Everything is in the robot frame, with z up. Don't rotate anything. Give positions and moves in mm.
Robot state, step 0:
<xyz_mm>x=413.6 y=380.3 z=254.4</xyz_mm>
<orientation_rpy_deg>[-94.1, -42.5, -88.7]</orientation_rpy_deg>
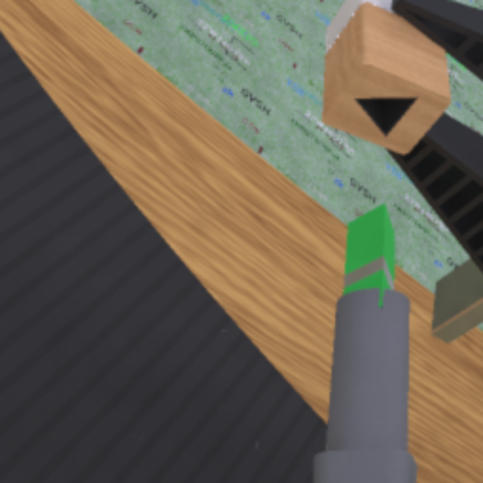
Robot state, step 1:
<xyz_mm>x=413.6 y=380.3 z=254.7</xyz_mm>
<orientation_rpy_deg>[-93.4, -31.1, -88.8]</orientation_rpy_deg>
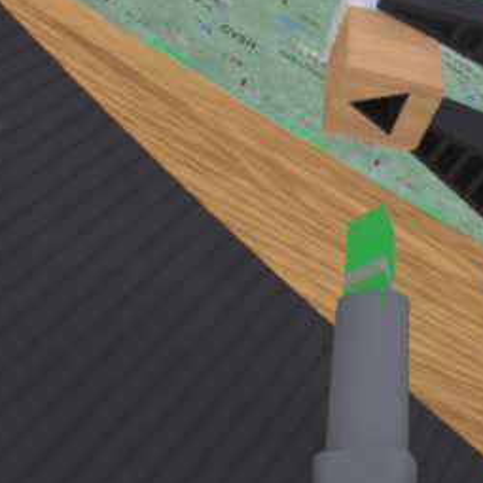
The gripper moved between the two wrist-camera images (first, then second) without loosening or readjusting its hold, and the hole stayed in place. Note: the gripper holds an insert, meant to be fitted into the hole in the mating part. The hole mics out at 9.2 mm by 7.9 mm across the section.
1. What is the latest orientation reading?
[-93.4, -31.1, -88.8]

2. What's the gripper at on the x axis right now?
413.6 mm
